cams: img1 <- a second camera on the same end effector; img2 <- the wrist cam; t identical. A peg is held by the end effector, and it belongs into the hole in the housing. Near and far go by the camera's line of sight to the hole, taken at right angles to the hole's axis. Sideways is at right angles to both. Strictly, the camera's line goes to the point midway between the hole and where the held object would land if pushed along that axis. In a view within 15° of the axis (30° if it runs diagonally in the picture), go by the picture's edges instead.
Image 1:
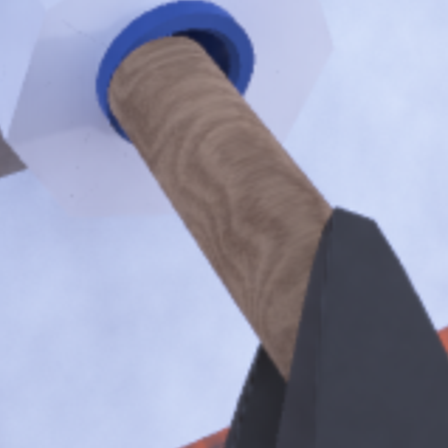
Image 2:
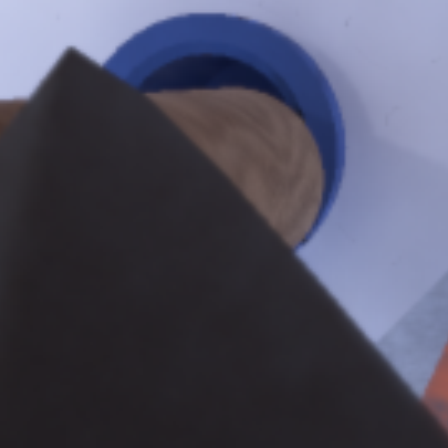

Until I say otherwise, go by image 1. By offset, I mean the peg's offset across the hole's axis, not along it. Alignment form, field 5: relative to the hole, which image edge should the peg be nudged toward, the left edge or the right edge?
Right edge

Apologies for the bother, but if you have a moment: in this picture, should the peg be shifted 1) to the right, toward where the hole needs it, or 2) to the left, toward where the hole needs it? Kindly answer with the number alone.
1

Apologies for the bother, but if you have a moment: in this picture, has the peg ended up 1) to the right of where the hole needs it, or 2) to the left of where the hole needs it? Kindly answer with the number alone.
2

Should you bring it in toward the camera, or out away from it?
Out away from it

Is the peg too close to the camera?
Yes.
